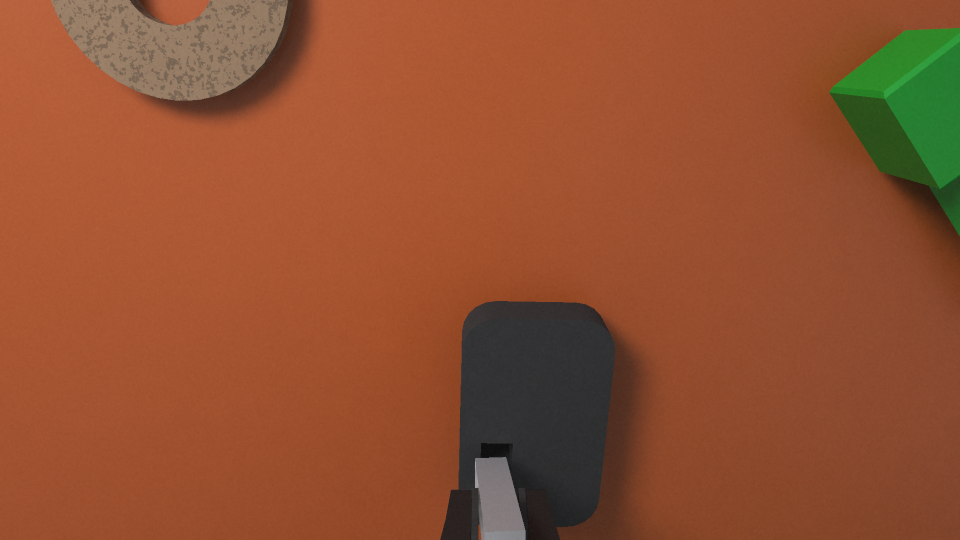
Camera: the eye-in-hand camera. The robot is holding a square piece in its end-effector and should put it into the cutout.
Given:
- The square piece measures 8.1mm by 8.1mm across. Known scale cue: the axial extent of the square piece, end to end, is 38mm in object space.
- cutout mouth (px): [496, 456]
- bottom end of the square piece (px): [490, 472]
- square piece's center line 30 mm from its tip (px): [501, 530]
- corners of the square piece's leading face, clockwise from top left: [474, 458], [506, 457], [506, 487], [475, 488]
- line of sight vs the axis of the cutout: 35°
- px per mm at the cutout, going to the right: 3.8
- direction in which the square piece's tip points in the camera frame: [-0.06, -0.09, 0.99]
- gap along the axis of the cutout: 4.2 mm
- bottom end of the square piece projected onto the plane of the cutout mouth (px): [489, 462]
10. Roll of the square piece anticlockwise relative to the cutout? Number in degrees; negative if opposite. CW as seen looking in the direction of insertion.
2
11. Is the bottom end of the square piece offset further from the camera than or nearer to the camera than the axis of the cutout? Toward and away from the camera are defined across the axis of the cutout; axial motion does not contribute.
further
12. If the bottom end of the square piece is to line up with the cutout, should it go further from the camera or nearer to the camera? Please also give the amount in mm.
nearer, 1.7 mm
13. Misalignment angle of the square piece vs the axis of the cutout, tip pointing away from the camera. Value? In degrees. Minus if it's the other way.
14
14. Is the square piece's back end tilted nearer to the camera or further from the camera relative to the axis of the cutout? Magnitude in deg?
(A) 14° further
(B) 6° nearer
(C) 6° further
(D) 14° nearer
D
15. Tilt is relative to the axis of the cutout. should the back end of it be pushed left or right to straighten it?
left
